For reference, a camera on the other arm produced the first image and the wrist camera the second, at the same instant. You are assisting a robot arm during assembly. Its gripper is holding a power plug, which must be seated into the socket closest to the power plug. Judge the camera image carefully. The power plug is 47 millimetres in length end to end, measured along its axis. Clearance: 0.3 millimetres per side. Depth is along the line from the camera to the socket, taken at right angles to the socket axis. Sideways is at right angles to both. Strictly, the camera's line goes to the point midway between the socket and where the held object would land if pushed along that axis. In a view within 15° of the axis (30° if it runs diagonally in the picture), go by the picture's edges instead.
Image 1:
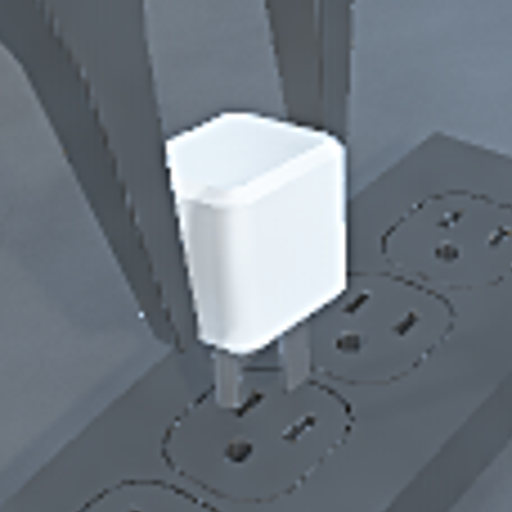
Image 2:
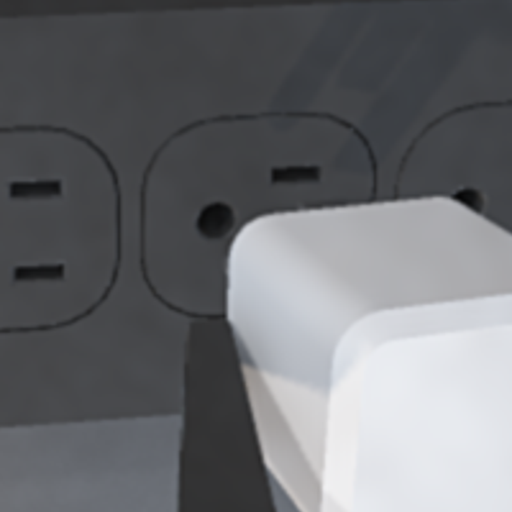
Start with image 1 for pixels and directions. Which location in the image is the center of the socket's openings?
(257, 430)

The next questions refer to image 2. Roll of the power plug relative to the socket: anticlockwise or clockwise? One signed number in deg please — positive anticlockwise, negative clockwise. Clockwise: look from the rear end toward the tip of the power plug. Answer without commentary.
-1

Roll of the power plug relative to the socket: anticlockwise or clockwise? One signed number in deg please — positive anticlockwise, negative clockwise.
-1

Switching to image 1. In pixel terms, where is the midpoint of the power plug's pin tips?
(251, 387)

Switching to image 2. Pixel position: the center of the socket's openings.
(258, 219)

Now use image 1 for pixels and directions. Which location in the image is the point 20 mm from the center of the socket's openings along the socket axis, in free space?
(245, 351)

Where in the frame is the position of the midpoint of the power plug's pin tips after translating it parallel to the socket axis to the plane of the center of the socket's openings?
(258, 430)

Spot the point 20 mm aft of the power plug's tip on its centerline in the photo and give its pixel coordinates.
(243, 291)

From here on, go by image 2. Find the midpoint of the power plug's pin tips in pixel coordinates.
(280, 253)

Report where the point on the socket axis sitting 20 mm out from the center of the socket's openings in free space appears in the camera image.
(297, 285)

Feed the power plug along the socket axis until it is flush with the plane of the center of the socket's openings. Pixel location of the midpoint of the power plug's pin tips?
(259, 219)

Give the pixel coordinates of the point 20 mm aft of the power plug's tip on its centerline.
(349, 316)

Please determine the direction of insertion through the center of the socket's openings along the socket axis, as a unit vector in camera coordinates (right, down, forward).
[-0.11, -0.44, 0.89]

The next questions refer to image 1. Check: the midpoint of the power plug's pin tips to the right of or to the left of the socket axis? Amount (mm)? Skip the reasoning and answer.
Right, 0.2 mm

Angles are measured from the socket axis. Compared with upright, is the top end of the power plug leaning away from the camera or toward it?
away

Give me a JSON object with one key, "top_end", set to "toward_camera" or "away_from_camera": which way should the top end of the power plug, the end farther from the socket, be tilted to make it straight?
{"top_end": "toward_camera"}
